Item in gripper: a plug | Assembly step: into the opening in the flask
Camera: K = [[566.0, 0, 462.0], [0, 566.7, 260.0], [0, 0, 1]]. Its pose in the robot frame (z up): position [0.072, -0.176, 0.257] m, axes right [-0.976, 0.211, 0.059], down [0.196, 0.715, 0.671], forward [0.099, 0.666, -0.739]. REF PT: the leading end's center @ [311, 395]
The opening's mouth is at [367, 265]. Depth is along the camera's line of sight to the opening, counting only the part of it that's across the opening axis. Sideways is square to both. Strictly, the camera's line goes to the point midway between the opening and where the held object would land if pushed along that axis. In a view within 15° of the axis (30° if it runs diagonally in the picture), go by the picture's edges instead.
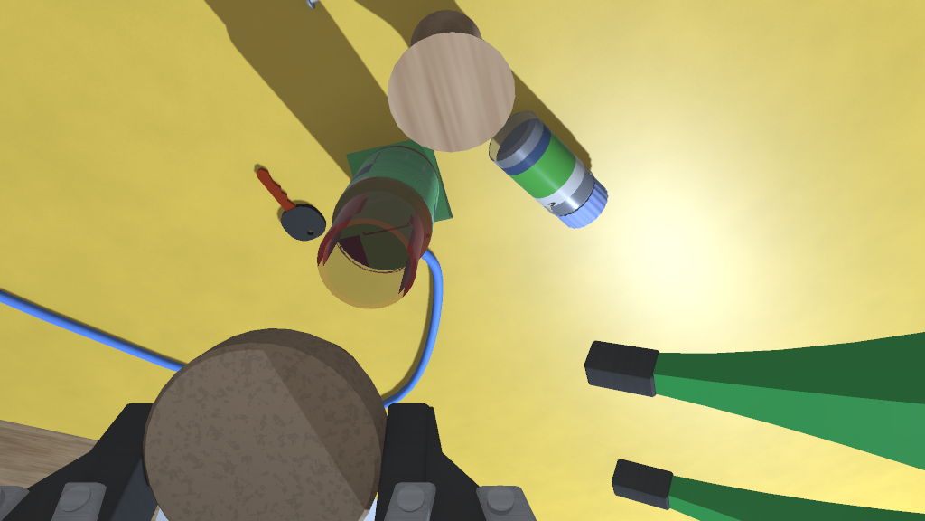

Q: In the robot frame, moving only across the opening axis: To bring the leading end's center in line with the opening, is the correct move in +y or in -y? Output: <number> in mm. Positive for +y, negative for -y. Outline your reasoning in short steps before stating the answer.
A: Move right ≈ 0.9 mm, along [-0.81, 0.56, 0.19]
Move away from the camera ≈ 1.5 mm, along [0.59, 0.76, 0.26]
y: 0.9 × 0.56 + 1.5 × 0.76 = 1.6 mm
Answer: 1.6

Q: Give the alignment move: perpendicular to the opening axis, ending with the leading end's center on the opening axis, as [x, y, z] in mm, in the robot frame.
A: [0.2, 1.6, 0.5]

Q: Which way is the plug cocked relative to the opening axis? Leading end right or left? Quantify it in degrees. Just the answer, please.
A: right, 7°

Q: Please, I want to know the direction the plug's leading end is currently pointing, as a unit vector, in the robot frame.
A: [0.05, 0.57, -0.82]

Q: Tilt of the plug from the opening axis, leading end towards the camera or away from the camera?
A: away

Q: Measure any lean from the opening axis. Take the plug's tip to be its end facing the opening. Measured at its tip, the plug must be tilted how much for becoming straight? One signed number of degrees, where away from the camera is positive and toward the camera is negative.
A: -15°

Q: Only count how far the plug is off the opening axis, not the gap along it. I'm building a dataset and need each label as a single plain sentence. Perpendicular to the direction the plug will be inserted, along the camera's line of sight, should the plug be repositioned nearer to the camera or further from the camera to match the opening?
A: It should be repositioned further from the camera.
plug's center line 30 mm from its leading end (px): [264, 455]
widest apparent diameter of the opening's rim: 89 px
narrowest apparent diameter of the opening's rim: 79 px
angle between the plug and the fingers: 31°
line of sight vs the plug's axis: 26°
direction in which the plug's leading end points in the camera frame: [0.02, -0.14, 0.99]

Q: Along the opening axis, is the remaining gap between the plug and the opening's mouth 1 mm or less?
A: no
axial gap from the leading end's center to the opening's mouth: 78.3 mm
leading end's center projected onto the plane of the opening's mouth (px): [366, 261]
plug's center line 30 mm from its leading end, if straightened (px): [270, 494]
